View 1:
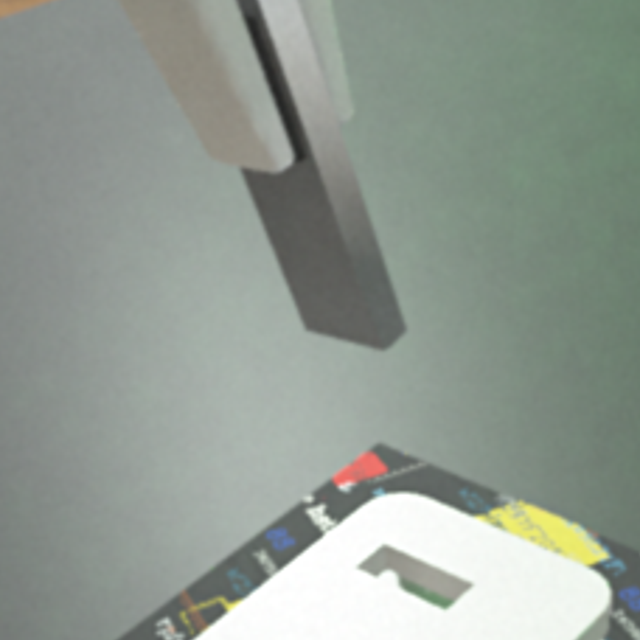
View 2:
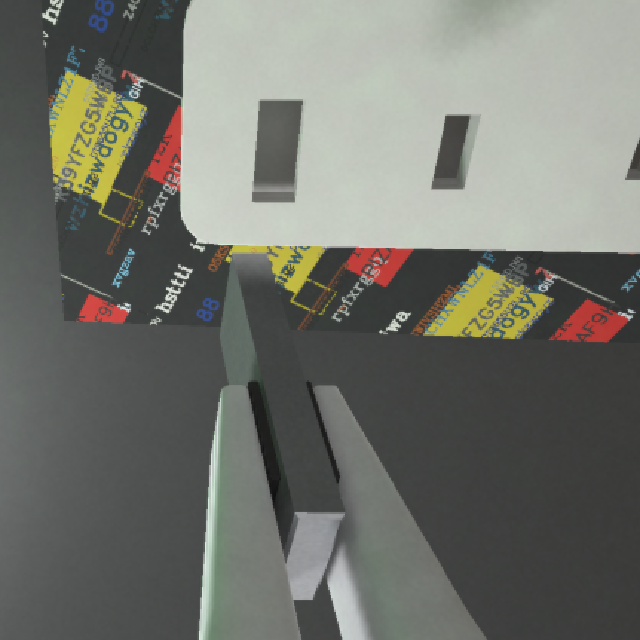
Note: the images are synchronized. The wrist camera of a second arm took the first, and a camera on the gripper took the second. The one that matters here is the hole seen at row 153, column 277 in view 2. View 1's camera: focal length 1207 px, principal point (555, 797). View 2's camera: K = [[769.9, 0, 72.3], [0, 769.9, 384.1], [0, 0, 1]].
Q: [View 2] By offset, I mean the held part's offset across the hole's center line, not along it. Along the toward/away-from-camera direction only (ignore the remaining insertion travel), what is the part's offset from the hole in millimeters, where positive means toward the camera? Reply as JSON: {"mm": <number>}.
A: {"mm": -13}

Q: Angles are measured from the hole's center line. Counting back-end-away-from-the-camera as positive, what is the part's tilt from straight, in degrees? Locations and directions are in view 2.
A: 10 degrees

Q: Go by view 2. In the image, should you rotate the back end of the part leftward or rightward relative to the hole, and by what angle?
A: Leftward, 8°

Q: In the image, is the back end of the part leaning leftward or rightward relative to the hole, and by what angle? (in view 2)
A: Rightward, 8°

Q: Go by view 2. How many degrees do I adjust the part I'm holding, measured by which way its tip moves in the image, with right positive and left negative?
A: 8°

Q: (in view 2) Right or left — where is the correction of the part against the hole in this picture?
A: Right

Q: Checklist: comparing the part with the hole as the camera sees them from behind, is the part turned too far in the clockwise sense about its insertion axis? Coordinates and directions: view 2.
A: Yes
